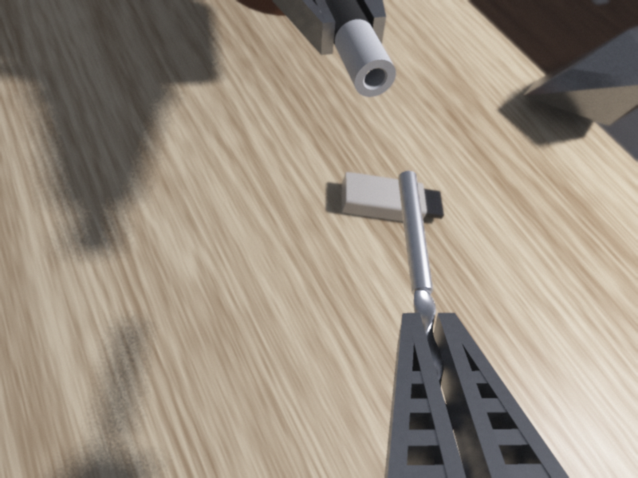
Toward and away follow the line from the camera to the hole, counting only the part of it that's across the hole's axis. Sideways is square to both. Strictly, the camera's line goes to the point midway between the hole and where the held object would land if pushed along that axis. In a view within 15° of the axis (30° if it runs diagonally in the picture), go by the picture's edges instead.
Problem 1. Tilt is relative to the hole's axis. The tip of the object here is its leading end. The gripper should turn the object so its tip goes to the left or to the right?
So the tip goes to the left.
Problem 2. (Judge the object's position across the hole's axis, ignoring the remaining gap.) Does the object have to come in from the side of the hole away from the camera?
Yes
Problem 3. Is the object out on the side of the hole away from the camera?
Yes
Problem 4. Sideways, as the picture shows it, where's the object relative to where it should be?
Too far left
